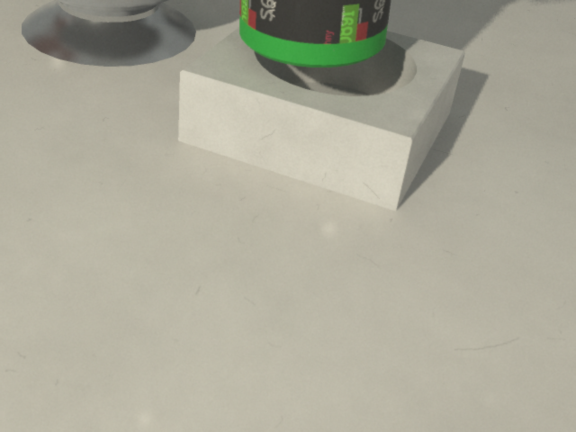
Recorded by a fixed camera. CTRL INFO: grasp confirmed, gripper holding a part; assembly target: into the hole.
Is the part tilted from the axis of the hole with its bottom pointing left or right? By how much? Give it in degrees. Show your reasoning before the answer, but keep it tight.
Bottom at (312, 38)
10 mm back along its center line: (313, 14)
If it were straight, that would be at (315, 15)
The difference has a component of 1.4 px left
At about 2.48 px/mm, that's 1.4 / 2.48 = 0.6 mm
Its tail end leans asin(0.6 / 10) = 3° that way, so its bottom points right
Answer: right, 3°
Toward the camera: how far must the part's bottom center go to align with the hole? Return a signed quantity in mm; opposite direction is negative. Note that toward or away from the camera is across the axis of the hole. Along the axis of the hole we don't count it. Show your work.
Bottom at (312, 38), hole at (335, 56)
Gap along the axis ≈ 7.4 mm
Pushed straight in, it lands at (310, 54)
Its miss has a component of 1.6 px toward the camera
Scale that way ≈ 1.02 px/mm
Offset = 1.6 / 1.02 = 1.6 mm
Answer: -1.6
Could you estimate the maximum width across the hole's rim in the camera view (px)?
163 px
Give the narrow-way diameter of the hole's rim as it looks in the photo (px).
69 px
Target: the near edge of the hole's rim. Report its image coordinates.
(331, 94)
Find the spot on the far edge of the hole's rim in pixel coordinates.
(339, 25)
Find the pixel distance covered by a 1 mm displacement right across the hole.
2.4
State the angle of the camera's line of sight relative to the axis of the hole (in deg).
65°
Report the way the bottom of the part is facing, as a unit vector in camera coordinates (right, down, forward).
[-0.05, 0.81, 0.58]
